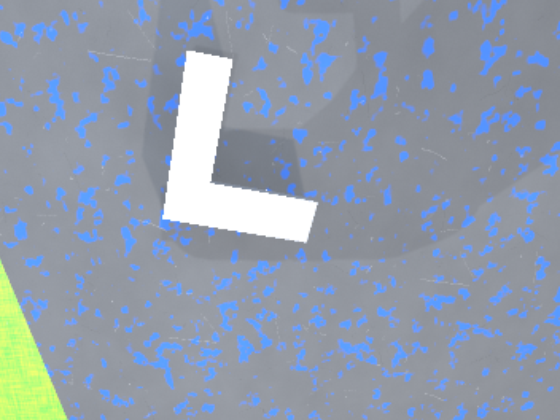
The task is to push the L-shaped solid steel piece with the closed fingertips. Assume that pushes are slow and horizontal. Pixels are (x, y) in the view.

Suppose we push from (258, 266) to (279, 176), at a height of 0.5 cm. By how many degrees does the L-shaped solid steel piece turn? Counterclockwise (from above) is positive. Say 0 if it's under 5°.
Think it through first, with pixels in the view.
In the view, it goes mostly up.
The center of mass is at (221, 173).
The push's line passes right of the center of mass.
Pushing up, right of the center of mass, turns it counterclockwise.
Answer: 38
